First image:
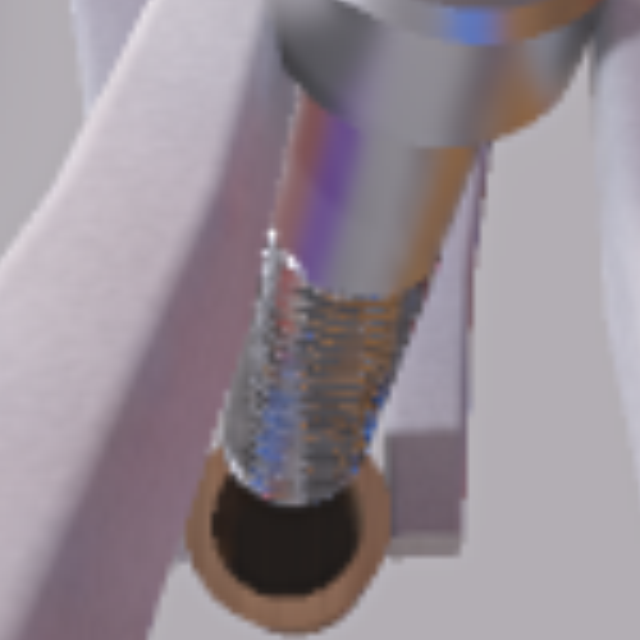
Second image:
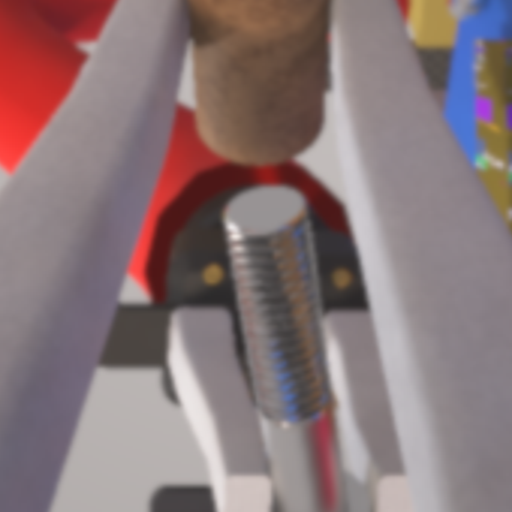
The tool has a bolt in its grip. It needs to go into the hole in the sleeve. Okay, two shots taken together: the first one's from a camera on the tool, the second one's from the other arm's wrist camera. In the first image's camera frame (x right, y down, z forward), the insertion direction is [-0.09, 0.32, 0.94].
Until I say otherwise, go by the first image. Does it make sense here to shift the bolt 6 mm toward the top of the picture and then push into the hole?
No. That move goes the wrong way. Swing the bolt's rear end 7° to the left and 18° toward the bottom of the picture, pivoting on its tip. Move the bolt 6 mm toward the bottom of the picture. Then slide it straight in.

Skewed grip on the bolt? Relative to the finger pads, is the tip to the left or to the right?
Left
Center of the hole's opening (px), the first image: [288, 519]
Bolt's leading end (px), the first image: [294, 437]
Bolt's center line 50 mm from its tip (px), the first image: [402, 77]
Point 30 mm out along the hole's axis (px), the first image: [281, 490]
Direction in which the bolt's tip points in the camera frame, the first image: [-0.21, 0.60, 0.77]
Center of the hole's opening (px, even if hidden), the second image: [260, 116]
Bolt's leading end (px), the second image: [264, 206]
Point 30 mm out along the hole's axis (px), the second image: [262, 253]
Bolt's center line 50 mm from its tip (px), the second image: [308, 478]
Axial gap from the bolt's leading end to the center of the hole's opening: 12 mm
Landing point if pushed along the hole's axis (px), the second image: [264, 146]
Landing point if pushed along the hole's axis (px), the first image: [295, 452]
